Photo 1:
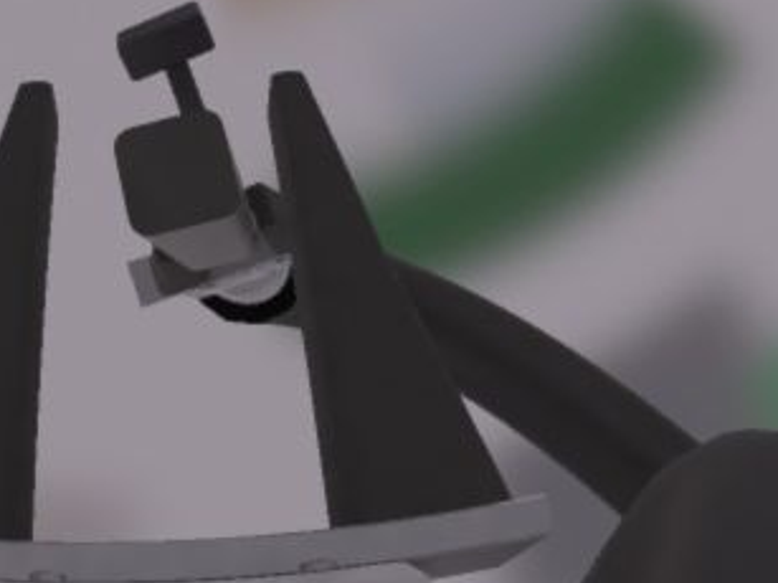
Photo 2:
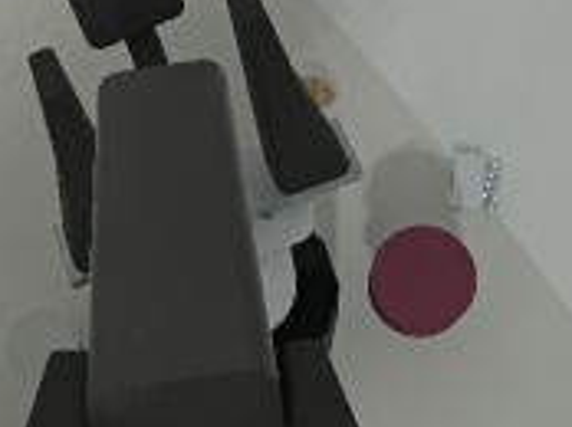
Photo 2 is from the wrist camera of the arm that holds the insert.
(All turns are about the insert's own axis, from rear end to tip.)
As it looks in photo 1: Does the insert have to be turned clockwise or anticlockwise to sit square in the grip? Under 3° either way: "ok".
anticlockwise

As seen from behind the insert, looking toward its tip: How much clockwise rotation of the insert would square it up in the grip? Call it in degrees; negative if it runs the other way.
+6.0

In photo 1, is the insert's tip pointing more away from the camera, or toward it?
toward

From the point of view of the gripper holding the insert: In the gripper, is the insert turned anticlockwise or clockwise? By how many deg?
anticlockwise, 6.0°

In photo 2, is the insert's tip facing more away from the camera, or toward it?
away
